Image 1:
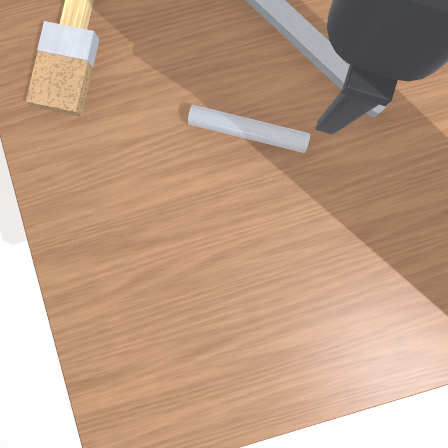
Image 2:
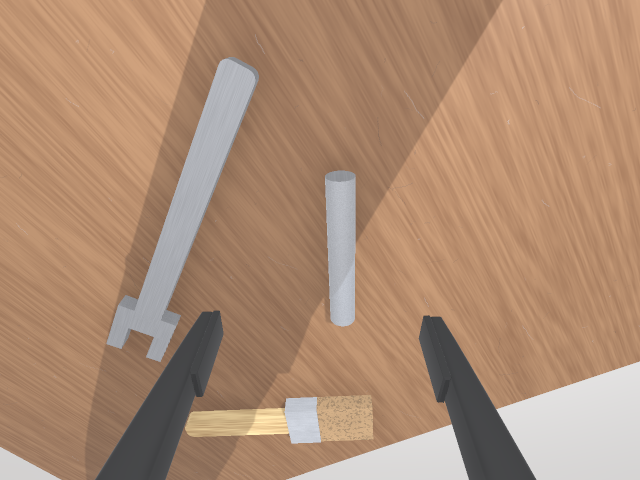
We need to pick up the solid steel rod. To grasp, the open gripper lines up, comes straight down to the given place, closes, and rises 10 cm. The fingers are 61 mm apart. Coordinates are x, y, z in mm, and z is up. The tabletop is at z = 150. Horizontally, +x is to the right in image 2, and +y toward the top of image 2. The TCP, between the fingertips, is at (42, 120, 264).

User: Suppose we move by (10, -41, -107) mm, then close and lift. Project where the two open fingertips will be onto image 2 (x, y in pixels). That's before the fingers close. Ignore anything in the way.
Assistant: (291, 249) and (390, 251)

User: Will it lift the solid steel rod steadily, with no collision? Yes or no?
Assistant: Yes

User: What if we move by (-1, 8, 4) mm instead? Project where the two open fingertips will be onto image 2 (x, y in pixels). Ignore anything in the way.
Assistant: (211, 309) and (424, 314)

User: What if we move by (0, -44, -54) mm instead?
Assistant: (260, 311) and (384, 313)
